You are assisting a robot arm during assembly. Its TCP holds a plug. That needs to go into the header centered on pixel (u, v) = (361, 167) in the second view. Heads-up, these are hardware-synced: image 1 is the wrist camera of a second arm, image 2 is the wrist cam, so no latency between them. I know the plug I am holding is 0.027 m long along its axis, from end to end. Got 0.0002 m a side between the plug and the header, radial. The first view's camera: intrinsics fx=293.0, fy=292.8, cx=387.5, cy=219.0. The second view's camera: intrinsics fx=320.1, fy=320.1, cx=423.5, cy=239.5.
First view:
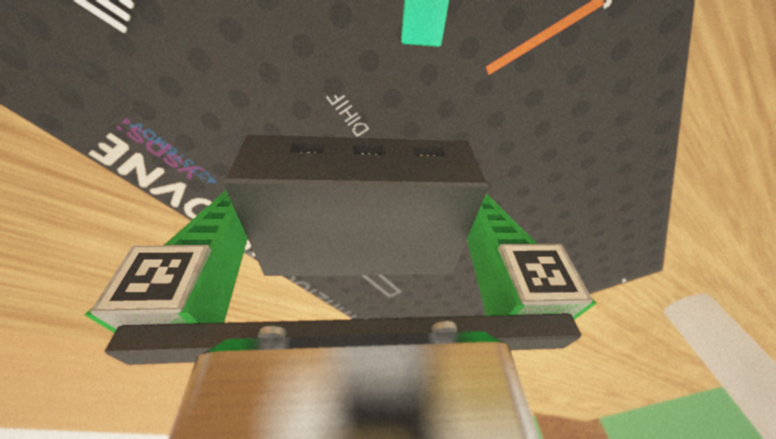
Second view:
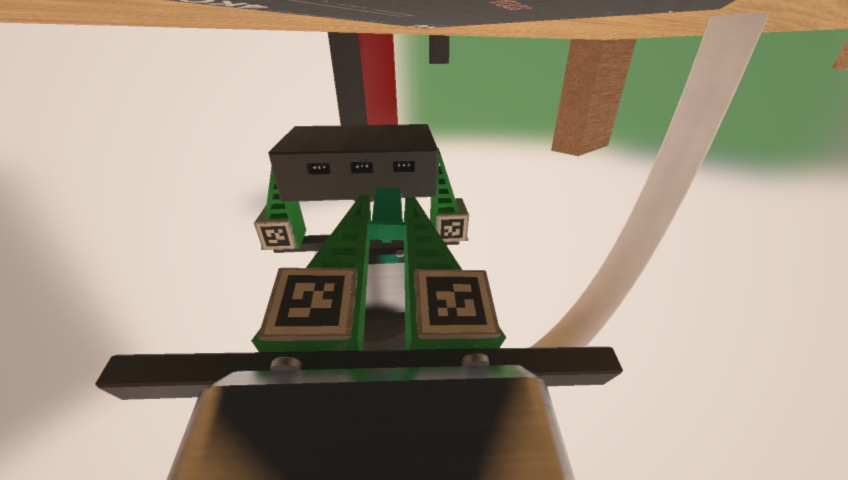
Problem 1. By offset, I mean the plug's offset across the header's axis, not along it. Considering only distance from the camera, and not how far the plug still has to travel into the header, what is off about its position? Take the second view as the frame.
It is too close to the camera
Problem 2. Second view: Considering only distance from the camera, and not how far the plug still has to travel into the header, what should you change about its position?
Move it farther from the camera
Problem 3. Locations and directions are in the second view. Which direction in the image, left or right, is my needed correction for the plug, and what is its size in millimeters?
Left, 11 mm
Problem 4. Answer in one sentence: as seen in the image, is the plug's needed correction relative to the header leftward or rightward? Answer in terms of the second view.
Its needed correction is leftward.
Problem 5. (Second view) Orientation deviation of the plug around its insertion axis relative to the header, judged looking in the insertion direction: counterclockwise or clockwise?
clockwise
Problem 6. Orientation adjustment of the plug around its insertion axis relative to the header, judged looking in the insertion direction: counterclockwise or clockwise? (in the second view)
counterclockwise
